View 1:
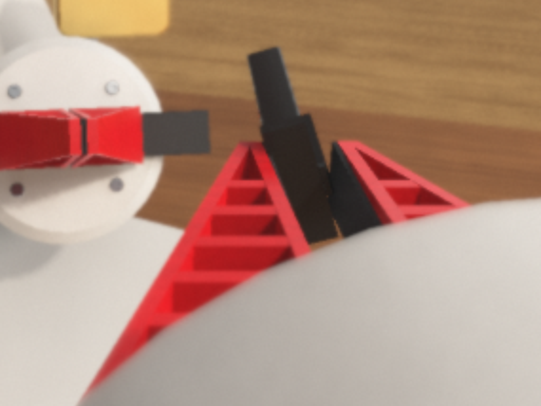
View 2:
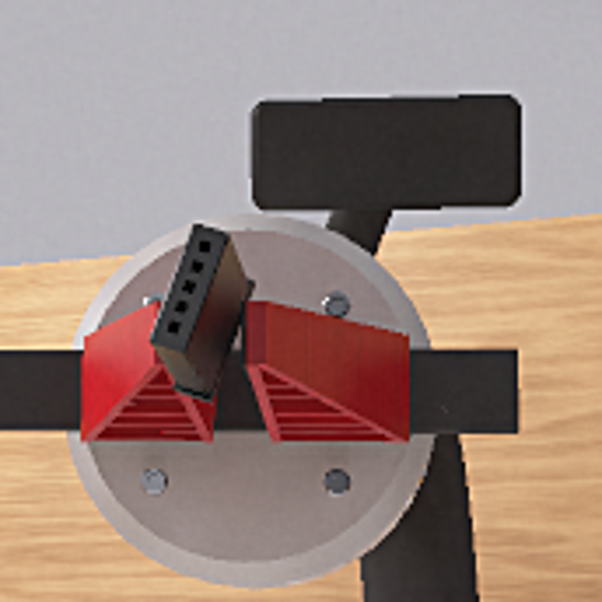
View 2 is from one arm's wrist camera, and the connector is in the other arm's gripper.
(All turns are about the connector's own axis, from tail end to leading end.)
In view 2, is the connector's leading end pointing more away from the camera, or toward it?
Toward

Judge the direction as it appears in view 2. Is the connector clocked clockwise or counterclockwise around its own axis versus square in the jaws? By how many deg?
19 degrees clockwise
